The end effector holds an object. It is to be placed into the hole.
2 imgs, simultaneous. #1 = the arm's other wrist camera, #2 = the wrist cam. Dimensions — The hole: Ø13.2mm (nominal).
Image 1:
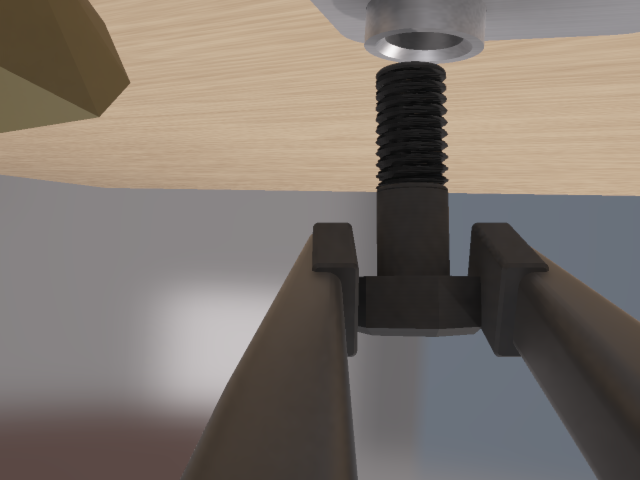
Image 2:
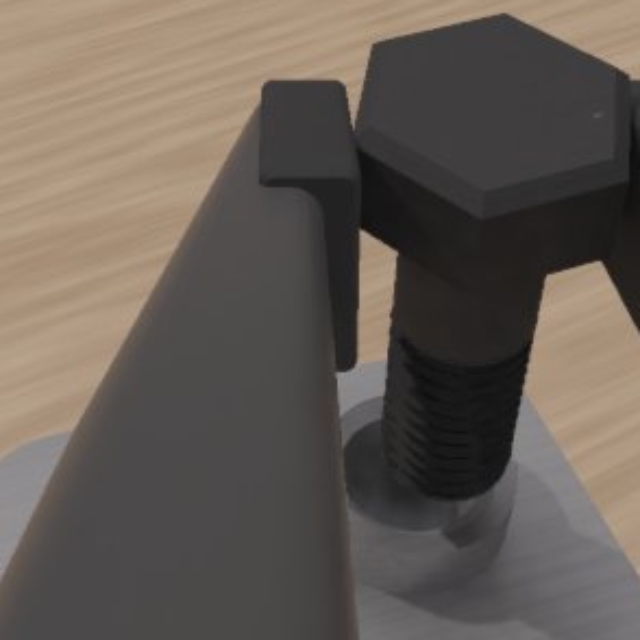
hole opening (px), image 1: (423, 47)
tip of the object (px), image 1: (410, 72)
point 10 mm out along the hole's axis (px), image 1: (419, 106)
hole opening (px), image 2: (411, 461)
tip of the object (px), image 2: (444, 447)
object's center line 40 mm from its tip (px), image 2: (491, 124)
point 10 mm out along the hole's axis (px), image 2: (424, 390)
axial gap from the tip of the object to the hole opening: 5 mm
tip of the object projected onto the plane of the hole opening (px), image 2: (437, 482)
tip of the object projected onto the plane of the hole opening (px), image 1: (412, 42)
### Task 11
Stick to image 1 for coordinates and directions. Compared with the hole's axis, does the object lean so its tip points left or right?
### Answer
left
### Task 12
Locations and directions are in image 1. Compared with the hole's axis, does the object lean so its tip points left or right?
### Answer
left
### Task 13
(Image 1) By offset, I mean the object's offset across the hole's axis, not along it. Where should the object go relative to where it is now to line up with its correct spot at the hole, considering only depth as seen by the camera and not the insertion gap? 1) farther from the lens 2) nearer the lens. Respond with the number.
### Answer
1
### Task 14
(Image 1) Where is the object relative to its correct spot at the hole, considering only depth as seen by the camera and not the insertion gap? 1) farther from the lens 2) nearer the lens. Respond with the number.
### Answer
2
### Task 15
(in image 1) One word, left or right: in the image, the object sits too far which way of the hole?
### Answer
left
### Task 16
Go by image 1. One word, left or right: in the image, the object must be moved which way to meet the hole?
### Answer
right
